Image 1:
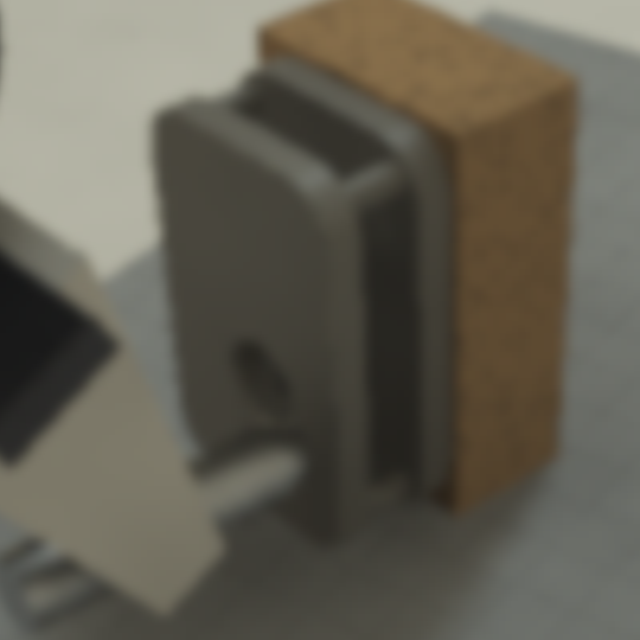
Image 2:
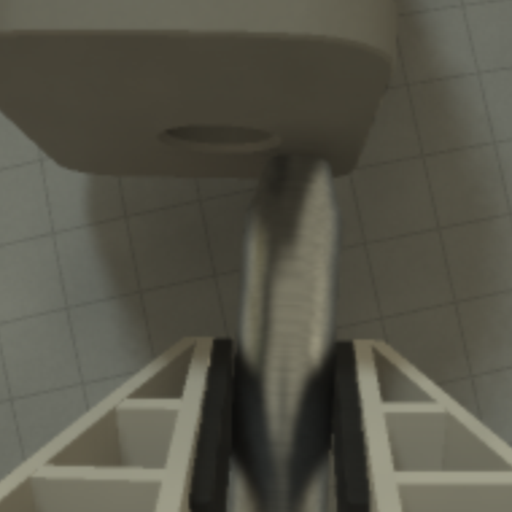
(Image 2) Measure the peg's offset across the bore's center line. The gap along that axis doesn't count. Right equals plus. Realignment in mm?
-10.6 mm

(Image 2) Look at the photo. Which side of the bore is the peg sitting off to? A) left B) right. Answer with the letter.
B

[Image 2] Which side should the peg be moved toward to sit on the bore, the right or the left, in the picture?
left

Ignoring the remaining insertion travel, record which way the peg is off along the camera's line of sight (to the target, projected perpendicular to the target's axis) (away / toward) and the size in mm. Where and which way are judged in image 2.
Away, 6.0 mm

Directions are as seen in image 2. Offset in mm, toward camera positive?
-6.0 mm

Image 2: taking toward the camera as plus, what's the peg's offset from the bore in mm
-6.0 mm

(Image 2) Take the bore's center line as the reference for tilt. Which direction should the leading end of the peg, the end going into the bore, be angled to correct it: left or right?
left
